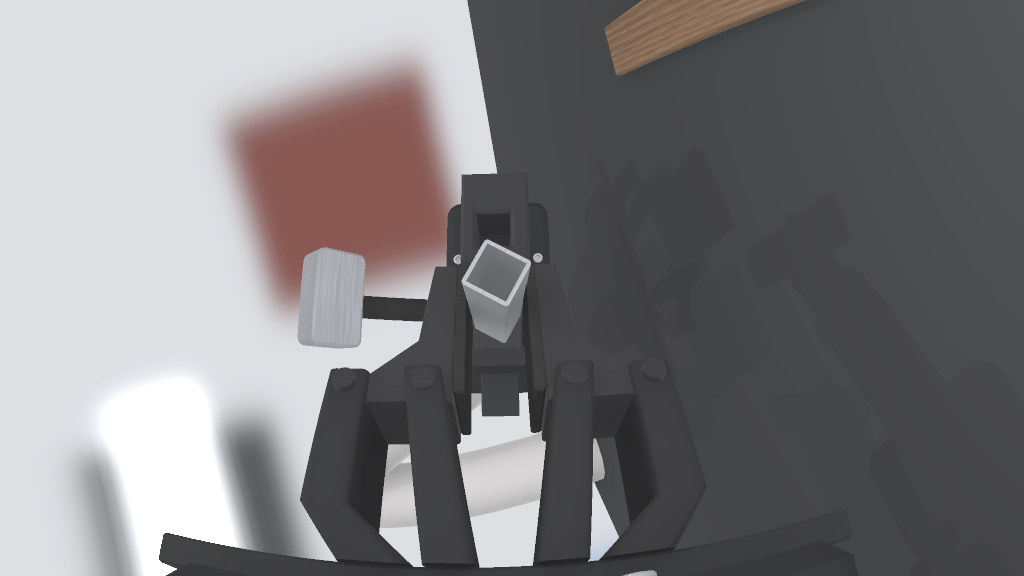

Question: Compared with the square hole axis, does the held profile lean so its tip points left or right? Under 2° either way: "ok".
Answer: ok

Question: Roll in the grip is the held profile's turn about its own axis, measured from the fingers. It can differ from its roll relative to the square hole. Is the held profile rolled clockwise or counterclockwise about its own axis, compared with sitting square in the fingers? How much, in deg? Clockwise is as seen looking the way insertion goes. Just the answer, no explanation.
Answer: clockwise, 30°

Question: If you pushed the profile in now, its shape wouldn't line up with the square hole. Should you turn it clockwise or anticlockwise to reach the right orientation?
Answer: Turn it anticlockwise.

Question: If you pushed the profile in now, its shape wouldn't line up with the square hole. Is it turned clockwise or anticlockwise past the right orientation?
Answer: It's turned clockwise past it.

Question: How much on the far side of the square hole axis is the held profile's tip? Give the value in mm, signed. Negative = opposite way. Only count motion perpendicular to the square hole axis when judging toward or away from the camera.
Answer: -28.4

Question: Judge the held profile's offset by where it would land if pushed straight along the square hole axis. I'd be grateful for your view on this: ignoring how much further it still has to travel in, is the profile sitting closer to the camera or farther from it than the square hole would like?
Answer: closer
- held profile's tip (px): [497, 320]
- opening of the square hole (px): [493, 228]
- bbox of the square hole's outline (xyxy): [475, 212, 511, 245]
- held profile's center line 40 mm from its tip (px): [496, 283]
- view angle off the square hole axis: 22°
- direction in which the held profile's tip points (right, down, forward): [-0.02, 0.26, 0.97]
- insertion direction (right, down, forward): [-0.01, 0.25, 0.97]

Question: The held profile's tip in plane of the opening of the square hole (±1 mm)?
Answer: yes
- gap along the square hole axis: 0.8 mm
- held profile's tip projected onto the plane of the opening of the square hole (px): [497, 321]
